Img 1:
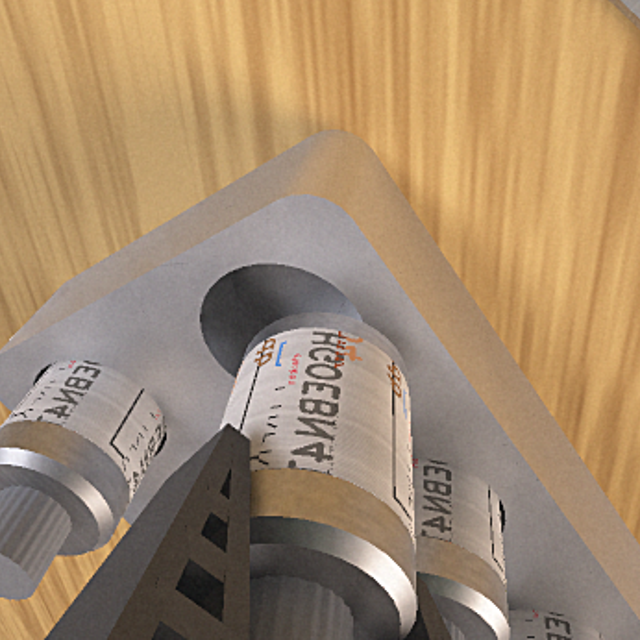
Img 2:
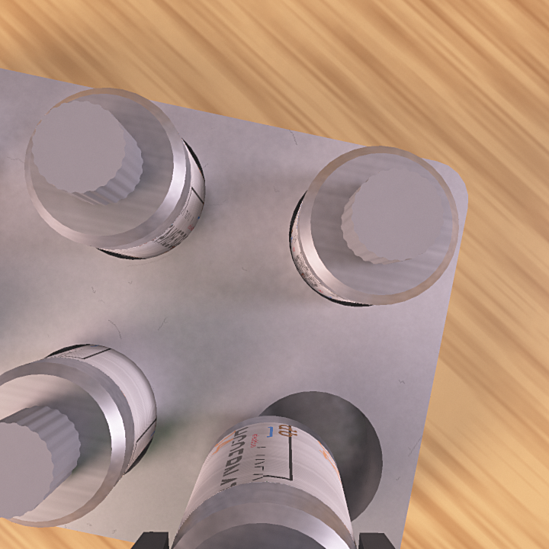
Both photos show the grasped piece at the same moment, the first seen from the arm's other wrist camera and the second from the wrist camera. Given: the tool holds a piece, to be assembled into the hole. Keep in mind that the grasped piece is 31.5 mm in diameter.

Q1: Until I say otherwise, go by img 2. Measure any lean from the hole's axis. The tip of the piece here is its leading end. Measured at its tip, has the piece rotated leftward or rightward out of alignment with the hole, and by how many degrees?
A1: Rightward, 2.7°
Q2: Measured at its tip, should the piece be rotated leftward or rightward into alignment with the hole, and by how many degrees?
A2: Leftward, 2.7°
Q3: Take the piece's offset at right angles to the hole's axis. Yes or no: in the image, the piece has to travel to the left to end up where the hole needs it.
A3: No
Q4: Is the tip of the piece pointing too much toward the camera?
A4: Yes
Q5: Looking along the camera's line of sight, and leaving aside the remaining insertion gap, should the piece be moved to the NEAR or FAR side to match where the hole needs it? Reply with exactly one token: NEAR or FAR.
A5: NEAR
